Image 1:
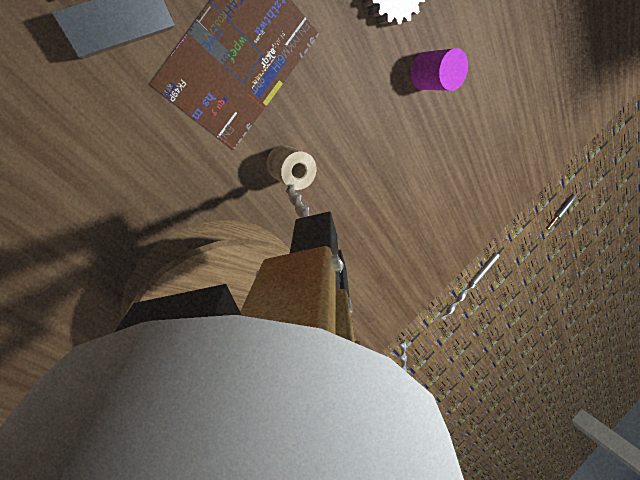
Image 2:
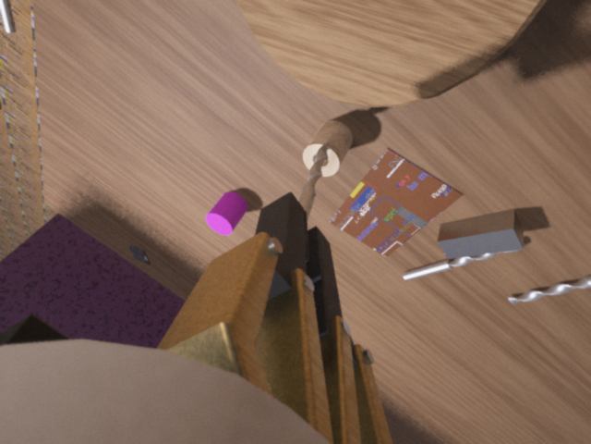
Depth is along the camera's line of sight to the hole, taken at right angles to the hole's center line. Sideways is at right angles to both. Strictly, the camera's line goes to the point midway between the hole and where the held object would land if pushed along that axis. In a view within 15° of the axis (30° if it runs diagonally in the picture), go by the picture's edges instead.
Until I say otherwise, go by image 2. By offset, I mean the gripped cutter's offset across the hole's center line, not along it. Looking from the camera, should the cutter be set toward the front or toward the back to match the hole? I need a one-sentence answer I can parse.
It should be set toward the back.
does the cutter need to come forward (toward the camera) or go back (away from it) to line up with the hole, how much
back, 11.4 mm
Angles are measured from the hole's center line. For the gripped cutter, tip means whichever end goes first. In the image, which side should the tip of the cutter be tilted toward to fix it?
Right
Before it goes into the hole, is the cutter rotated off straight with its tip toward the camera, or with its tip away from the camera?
It's rotated with its tip away from the camera.
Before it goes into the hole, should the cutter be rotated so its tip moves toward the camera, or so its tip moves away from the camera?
It should be rotated so its tip moves toward the camera.
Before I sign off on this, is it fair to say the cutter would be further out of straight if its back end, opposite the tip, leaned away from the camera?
No
